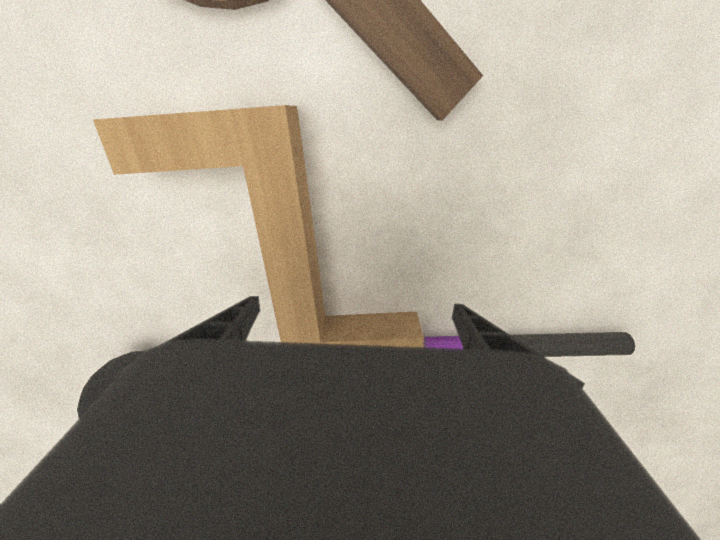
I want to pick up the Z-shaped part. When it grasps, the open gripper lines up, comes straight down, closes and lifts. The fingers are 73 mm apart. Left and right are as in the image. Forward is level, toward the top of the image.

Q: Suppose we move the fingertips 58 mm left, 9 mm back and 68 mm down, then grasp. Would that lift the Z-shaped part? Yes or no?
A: Yes
